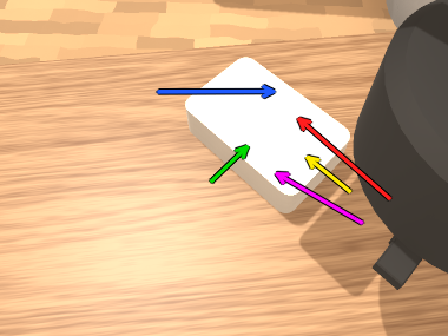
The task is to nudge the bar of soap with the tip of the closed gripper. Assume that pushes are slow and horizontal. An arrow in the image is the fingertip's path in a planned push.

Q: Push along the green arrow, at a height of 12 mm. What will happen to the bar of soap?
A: It slides along with almost no turn.
